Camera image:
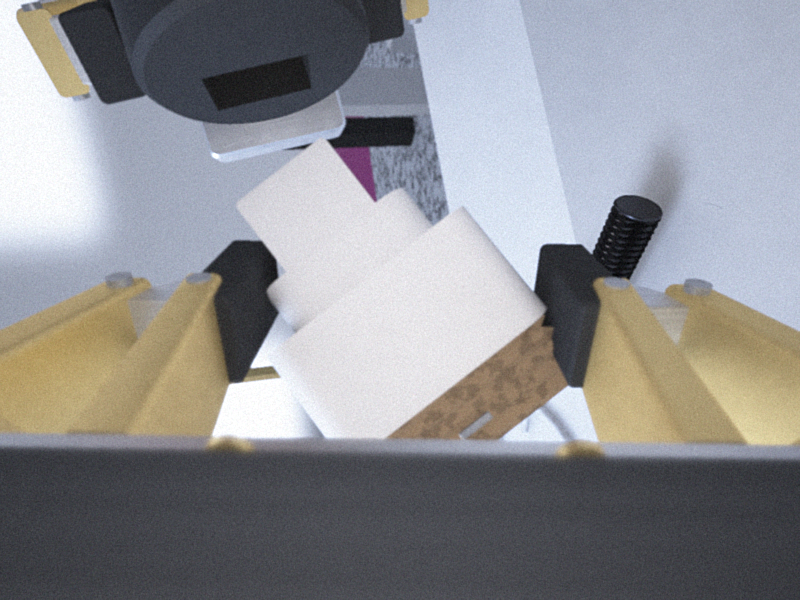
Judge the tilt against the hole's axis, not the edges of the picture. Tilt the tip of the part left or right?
Right

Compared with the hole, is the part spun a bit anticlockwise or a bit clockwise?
anticlockwise

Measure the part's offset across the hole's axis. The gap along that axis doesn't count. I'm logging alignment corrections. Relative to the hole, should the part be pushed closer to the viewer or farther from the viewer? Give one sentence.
It should be pushed farther from the viewer.

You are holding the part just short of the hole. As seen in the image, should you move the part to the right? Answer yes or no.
Yes
